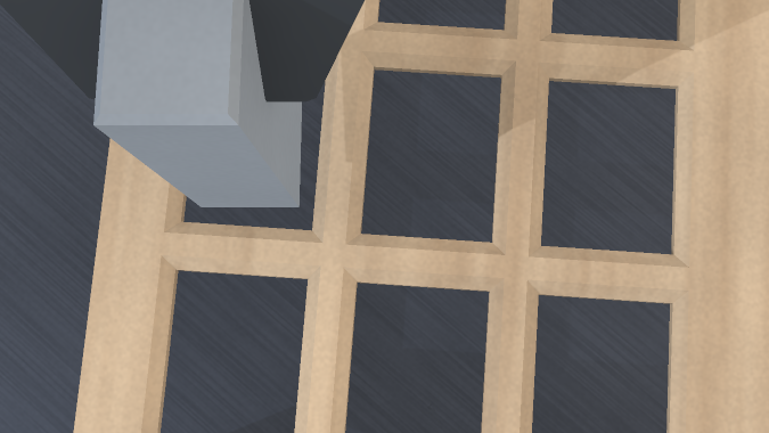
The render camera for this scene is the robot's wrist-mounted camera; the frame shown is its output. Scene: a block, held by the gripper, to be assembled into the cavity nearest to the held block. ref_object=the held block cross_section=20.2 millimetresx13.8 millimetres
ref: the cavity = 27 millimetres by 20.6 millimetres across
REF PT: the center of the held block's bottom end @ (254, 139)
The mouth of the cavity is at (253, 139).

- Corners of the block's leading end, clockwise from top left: (214, 77), (297, 77), (294, 202), (209, 202)
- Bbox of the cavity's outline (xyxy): [178, 52, 325, 229]
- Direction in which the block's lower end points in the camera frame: [0.00, 0.18, 0.98]
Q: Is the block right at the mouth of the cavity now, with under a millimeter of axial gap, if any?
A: No
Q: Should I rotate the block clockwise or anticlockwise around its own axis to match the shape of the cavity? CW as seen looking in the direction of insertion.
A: Clockwise
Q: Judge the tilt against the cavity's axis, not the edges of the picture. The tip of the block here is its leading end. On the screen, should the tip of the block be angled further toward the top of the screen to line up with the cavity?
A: Yes
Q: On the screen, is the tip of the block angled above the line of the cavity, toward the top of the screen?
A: No
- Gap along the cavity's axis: 10.8 mm
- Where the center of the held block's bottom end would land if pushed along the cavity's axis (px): (268, 155)
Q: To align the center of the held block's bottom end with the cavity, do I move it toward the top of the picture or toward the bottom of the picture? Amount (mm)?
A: Up, 2.6 mm
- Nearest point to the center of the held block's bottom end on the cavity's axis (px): (237, 121)
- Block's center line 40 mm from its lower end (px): (173, 28)
